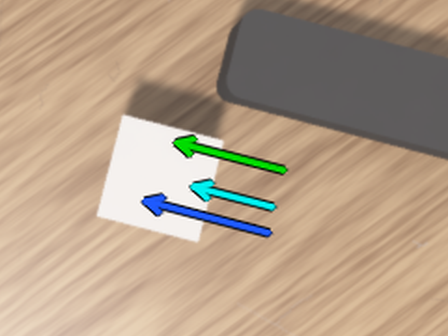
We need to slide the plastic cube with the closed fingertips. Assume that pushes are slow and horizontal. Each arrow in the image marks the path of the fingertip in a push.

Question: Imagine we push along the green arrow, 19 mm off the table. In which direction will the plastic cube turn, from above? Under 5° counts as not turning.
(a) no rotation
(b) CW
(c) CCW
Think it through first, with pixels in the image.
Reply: The push goes from (283, 170) to (177, 142).
In the image, it goes mostly left.
The center of mass is at (157, 176).
The push's line passes above the center of mass.
Pushing left, above the center of mass, turns it counterclockwise.
Answer: c
